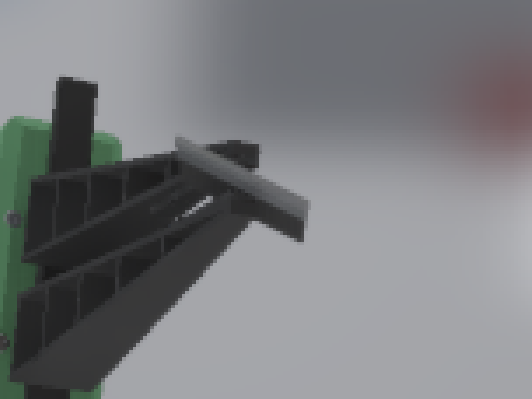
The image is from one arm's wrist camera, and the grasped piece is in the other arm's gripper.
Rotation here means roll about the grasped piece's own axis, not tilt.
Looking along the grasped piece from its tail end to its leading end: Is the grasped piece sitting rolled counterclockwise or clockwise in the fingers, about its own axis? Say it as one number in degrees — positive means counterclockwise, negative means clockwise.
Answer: 24.9
